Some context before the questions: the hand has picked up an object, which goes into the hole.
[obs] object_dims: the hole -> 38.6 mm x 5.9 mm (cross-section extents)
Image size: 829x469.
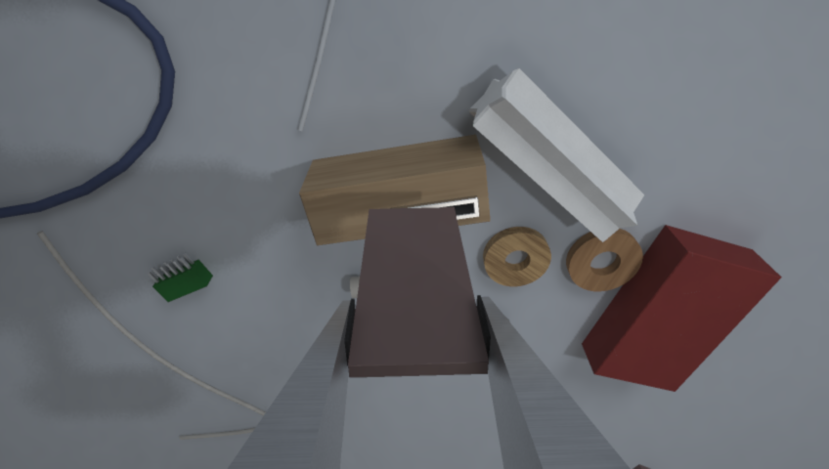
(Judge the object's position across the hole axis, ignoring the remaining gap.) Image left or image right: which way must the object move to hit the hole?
Image right
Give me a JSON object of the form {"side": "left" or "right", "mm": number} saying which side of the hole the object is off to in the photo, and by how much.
{"side": "left", "mm": 10.9}
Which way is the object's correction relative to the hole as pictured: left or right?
Right
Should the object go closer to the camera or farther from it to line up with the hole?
Farther
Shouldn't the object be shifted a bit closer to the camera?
No
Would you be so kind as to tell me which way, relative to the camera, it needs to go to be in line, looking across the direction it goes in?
Away from the camera
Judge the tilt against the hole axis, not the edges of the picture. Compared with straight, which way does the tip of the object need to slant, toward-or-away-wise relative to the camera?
Toward the camera
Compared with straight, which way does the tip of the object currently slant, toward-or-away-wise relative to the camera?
Away from the camera
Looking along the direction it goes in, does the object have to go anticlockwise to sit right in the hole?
Yes
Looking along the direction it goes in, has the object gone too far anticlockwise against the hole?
No
